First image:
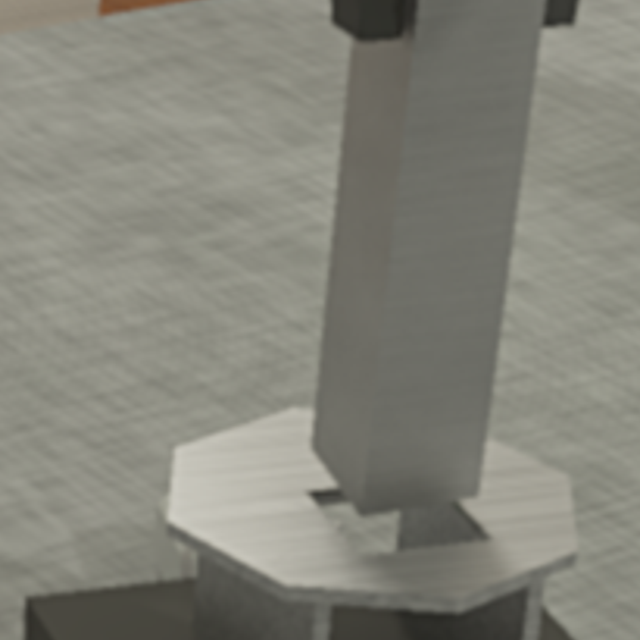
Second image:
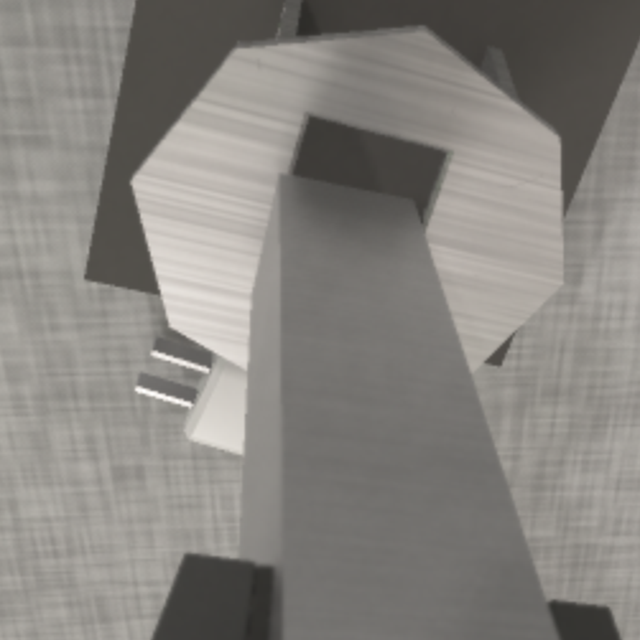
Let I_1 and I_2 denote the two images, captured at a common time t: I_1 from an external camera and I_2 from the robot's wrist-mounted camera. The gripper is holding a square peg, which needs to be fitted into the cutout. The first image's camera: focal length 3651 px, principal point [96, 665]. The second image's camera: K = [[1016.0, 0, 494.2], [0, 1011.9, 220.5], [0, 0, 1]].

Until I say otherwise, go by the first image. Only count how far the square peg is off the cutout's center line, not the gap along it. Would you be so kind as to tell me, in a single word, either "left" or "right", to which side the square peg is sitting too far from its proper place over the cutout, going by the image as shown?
left

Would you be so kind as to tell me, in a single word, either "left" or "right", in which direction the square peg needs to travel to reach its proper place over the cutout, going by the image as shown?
right

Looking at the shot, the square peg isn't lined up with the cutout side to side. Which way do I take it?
Right

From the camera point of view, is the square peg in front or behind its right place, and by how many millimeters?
Behind, 9.7 mm

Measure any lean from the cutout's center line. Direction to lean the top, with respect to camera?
Away from the camera.

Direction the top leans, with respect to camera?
Toward the camera.
